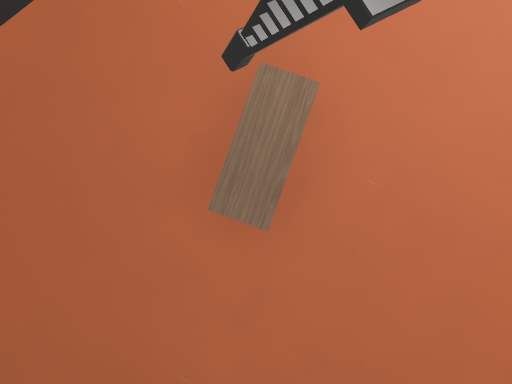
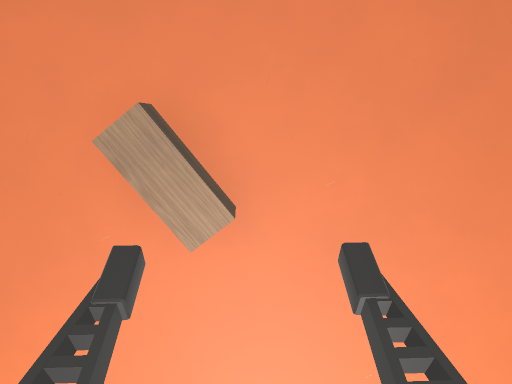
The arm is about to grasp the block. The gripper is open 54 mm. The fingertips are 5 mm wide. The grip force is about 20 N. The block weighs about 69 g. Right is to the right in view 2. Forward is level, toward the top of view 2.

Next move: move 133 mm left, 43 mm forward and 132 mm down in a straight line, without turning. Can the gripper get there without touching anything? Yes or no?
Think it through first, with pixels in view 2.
Path of the gripper's tip: (242, 253) to (22, 106)
Height above the table: 162 mm to 30 mm
Nothing is in the way.
Answer: Yes
